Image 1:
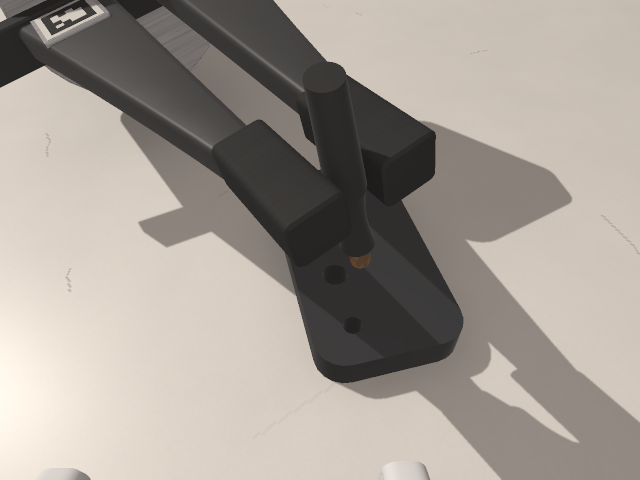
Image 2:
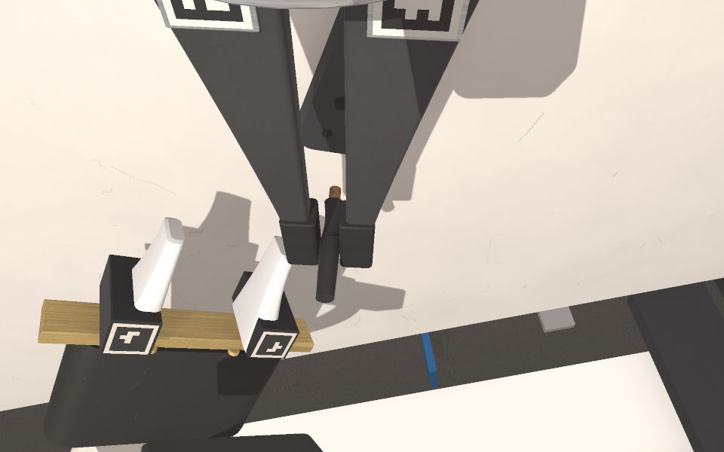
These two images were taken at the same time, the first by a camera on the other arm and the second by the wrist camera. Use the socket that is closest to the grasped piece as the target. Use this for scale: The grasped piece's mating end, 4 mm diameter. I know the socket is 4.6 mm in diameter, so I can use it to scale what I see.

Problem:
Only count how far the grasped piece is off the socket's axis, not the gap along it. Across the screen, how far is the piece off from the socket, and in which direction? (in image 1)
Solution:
0.7 mm to the right
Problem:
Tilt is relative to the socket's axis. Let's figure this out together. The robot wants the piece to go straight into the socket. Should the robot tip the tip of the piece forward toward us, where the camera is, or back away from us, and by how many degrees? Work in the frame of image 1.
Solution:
Forward toward us, 6 degrees.
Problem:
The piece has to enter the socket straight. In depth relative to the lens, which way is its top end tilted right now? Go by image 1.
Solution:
Toward the lens
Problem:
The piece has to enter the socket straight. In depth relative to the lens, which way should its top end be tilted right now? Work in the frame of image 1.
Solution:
Away from the lens
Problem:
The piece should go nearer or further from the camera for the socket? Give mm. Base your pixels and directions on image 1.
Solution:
Further, 0.8 mm.
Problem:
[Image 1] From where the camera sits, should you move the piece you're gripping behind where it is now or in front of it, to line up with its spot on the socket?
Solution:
Behind
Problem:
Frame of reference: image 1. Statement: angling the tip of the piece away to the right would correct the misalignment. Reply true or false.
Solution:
false
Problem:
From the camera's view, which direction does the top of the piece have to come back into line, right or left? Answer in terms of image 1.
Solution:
Right
